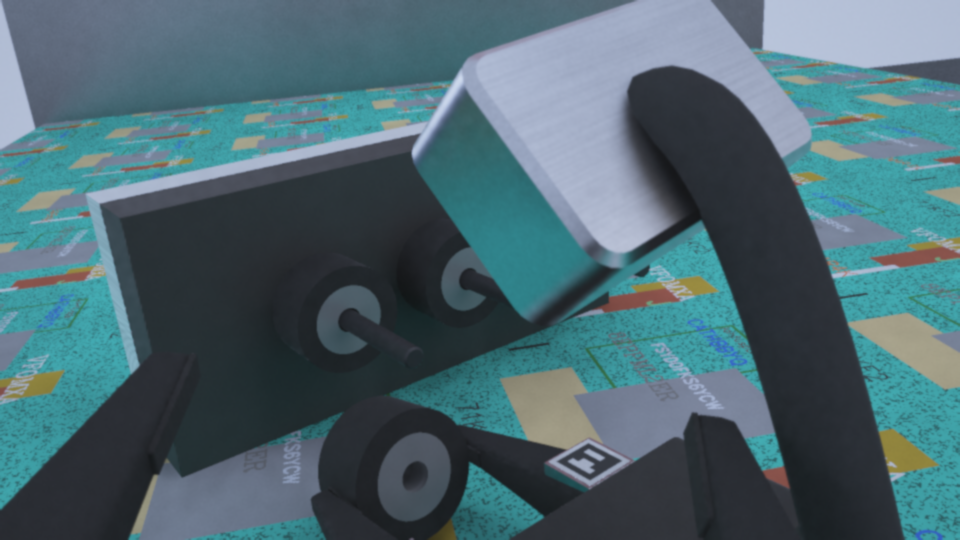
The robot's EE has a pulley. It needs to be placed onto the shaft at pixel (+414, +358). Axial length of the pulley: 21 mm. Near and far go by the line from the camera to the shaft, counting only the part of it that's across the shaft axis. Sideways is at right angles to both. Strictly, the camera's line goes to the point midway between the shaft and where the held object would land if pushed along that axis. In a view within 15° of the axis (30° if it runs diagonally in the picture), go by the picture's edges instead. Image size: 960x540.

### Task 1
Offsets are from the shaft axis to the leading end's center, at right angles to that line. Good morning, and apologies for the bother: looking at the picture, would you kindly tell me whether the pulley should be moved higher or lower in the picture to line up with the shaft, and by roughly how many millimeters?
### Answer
Higher, by 31 mm
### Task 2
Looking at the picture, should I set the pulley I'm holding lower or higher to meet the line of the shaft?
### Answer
higher
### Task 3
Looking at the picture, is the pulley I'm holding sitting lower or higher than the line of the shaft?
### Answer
lower
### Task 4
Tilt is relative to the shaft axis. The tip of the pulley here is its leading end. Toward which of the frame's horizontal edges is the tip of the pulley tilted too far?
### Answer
Toward the bottom edge
